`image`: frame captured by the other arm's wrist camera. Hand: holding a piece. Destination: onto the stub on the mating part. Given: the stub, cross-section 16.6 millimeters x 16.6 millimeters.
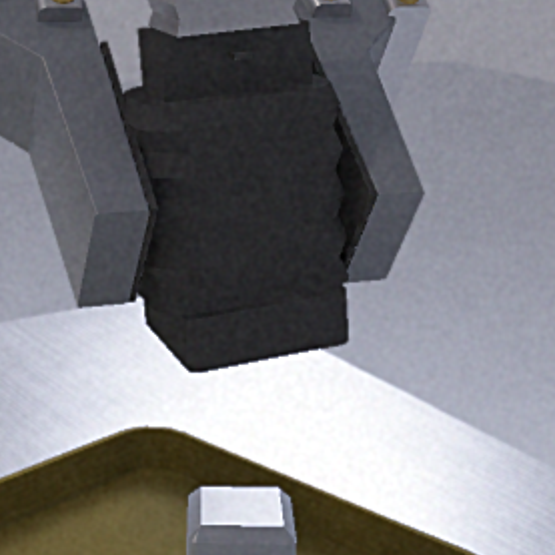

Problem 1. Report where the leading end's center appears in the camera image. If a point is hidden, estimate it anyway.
(244, 332)
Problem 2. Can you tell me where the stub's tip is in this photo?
(241, 505)
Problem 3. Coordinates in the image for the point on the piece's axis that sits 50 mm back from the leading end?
(221, 17)
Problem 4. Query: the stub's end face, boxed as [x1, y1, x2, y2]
[200, 486, 284, 526]
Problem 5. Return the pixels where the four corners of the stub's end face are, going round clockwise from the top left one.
(200, 486), (279, 487), (284, 526), (200, 525)
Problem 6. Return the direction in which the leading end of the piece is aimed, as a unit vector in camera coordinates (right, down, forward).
[0.06, 0.97, 0.25]
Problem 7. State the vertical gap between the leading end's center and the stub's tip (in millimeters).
26 mm
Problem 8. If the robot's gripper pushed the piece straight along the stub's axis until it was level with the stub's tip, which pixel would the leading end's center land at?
(237, 483)
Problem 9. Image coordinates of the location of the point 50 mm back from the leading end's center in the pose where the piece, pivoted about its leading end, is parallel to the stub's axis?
(259, 16)
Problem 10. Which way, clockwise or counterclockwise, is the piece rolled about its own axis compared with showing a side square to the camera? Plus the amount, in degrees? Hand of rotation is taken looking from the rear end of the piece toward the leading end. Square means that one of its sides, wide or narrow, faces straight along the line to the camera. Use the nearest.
Counterclockwise, 18.1°
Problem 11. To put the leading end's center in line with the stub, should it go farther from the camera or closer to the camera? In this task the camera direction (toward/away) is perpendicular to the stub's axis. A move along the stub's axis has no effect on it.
Closer
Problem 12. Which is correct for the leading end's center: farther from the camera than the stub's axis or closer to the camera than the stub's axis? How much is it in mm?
Farther, 8 mm
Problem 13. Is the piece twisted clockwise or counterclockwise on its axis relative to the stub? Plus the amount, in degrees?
Counterclockwise, 17.6°
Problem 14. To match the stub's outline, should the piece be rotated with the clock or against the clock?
with
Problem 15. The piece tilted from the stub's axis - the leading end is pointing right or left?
Right
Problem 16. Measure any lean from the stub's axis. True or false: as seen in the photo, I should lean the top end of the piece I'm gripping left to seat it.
False
